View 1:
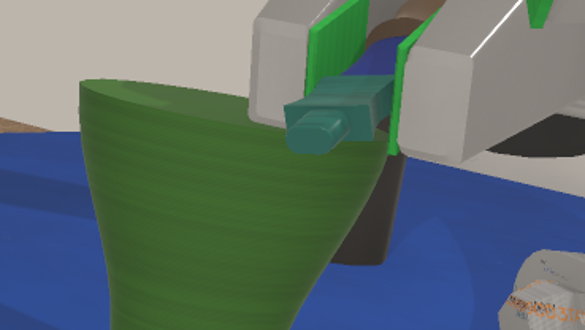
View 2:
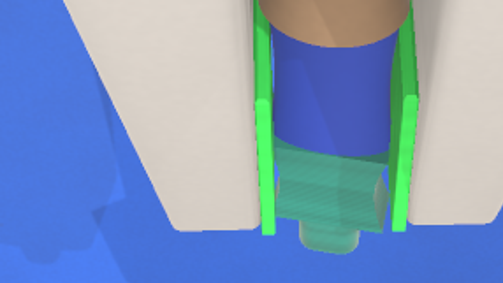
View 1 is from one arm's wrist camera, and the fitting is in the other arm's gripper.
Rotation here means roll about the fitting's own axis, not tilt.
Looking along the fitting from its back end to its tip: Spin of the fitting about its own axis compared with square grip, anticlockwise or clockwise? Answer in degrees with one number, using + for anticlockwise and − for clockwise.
-12.2

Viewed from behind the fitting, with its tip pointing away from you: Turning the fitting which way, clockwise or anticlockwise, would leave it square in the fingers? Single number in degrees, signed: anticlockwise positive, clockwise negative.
12.2

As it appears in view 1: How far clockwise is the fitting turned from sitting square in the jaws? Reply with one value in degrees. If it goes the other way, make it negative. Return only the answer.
-12.2
